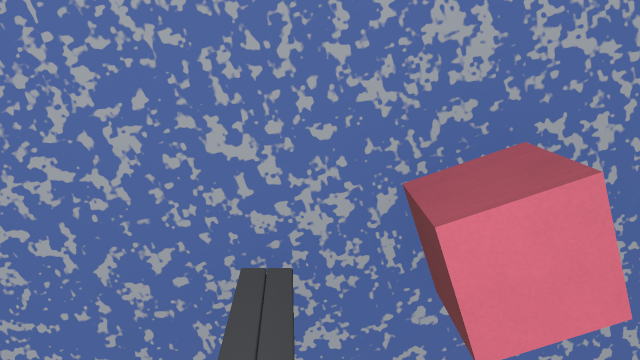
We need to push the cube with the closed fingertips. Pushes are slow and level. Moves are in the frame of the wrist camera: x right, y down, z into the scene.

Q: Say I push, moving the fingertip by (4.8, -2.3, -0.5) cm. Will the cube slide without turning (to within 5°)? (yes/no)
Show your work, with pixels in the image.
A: The push goes from (268, 297) to (472, 205).
In the image, it goes mostly right.
The center of mass is at (503, 243). Projected to the push's height, it's at (486, 226).
The push's line passes above the center of mass.
Pushing right, above the center of mass, turns it clockwise.
Answer: no
